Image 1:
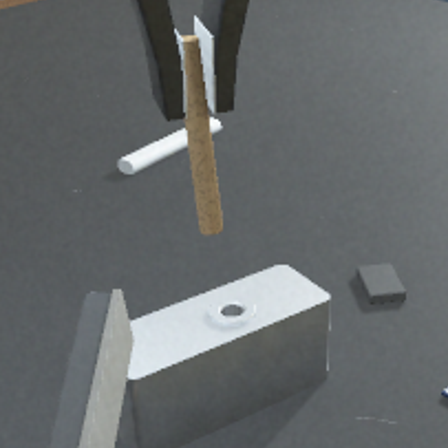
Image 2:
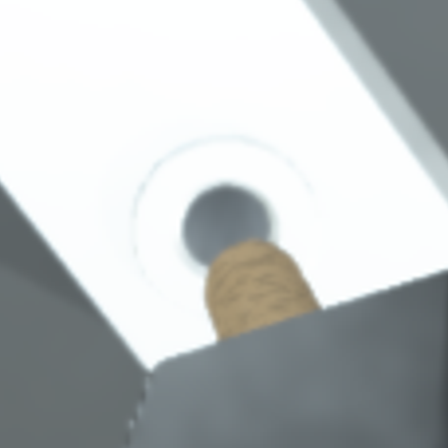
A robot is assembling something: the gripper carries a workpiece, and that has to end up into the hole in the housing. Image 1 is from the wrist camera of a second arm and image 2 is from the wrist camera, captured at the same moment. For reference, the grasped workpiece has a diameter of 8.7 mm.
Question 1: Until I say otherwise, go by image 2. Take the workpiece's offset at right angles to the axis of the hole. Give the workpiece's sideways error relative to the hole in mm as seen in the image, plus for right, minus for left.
+2 mm
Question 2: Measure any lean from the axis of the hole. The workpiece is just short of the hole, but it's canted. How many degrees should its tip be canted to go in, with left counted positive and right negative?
-5°
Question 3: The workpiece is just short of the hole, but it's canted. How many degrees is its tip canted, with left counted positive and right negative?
+5°
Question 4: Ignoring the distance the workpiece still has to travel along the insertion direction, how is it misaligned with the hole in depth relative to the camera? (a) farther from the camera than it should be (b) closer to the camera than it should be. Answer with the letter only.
b
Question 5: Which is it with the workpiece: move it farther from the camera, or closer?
Move it farther from the camera, 6 mm.
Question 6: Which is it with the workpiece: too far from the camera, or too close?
Too close to the camera, 6 mm.
